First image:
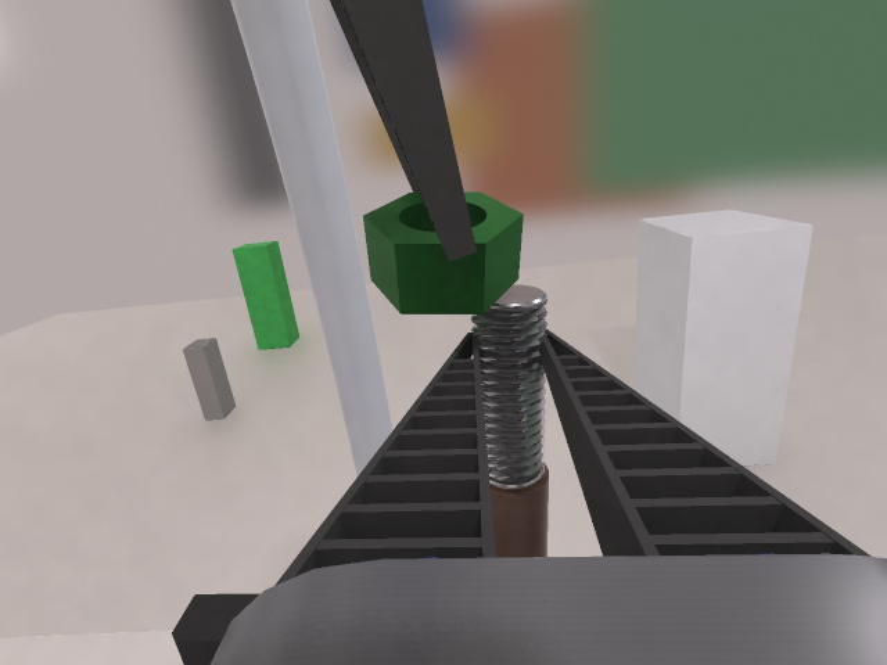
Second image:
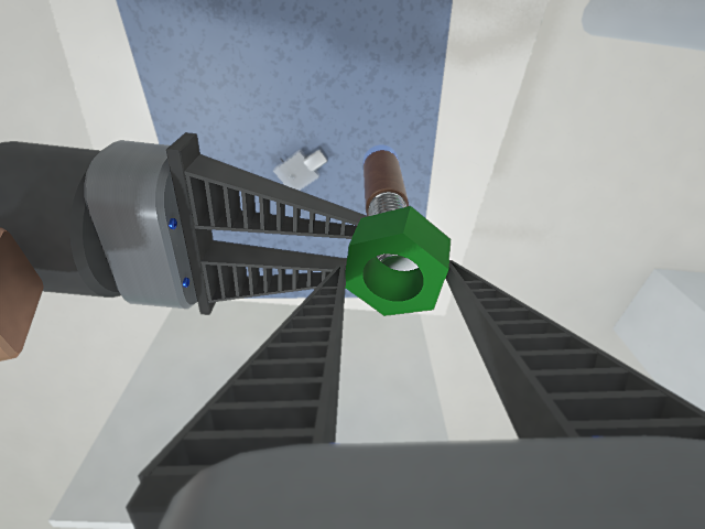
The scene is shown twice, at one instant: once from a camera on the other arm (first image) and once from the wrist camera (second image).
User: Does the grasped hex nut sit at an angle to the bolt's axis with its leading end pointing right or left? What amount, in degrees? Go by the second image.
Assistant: right, 14°
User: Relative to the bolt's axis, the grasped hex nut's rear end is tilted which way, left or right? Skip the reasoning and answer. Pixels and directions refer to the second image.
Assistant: left
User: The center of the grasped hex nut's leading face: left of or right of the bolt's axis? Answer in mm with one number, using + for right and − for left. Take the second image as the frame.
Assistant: 3.5
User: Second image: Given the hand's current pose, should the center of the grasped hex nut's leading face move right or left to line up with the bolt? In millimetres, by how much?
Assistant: left, 3.5 mm
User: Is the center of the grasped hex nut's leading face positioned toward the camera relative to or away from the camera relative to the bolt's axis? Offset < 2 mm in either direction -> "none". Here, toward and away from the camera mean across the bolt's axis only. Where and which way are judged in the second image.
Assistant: toward
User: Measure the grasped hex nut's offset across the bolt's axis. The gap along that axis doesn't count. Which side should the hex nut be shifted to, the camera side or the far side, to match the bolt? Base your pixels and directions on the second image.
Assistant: The far side, 19.1 mm.
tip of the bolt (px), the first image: [508, 293]
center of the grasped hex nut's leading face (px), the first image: [444, 280]
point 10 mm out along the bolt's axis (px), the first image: [507, 261]
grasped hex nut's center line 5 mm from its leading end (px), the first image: [443, 265]
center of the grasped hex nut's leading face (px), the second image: [400, 249]
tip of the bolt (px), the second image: [396, 275]
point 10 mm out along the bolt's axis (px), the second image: [398, 289]
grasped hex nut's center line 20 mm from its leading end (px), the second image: [392, 278]
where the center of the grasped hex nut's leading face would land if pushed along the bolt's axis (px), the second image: [399, 241]
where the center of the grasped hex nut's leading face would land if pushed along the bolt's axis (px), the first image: [445, 298]
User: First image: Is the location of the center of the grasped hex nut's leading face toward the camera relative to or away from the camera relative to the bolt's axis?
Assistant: toward
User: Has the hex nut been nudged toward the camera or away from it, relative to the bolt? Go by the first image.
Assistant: Toward it
